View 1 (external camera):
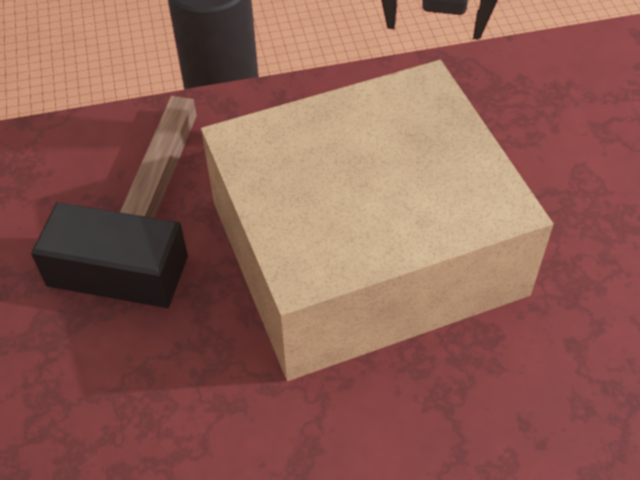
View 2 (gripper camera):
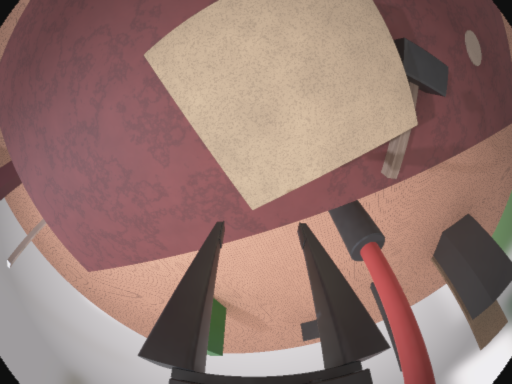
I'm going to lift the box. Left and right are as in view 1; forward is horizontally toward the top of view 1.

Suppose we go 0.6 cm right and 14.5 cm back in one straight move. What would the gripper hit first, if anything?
Nothing
